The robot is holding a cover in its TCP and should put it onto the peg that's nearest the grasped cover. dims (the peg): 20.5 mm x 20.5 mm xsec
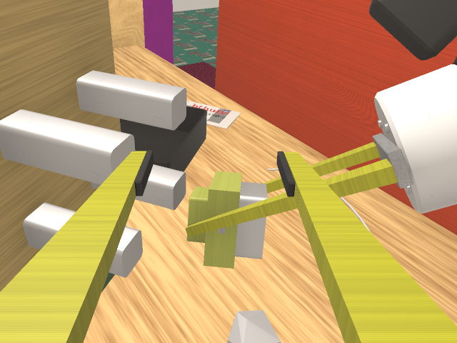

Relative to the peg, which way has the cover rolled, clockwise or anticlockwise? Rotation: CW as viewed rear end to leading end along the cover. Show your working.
Across its leading end, its midline runs from [189, 234] to [192, 191]
Matched to the peg, that would run from [191, 229] to [191, 194]
So it's rolled about 22° clockwise
Answer: clockwise

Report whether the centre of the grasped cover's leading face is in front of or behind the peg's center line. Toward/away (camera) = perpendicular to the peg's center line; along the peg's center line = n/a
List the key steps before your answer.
Leading end at [191, 212], peg at [179, 191]
Gap along the axis ≈ 15.4 mm
Pushed straight on, it lands at [168, 206]
Its miss has a component of 7.0 px toward the viewer
Scale that way ≈ 0.53 px/mm
Offset = 7.0 / 0.53 = 13.2 mm
Answer: in front

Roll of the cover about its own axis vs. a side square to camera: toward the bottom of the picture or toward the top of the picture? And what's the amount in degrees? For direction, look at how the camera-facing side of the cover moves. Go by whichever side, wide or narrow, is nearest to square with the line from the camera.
18° down

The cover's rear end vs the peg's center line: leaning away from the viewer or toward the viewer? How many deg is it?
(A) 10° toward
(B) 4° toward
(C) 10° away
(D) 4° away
C

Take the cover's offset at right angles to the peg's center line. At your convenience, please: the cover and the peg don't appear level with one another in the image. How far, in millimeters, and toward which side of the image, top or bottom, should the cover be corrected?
Toward the top, 11.4 mm

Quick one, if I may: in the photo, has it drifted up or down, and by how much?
Down, 11.4 mm
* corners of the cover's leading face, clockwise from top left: [195, 185], [193, 226], [186, 242], [189, 197]
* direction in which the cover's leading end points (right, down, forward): [-0.99, -0.09, 0.05]
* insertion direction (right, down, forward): [-0.94, -0.23, 0.25]
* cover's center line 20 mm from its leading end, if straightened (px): [221, 221]
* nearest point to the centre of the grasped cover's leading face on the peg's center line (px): [201, 196]
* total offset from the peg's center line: 17.4 mm
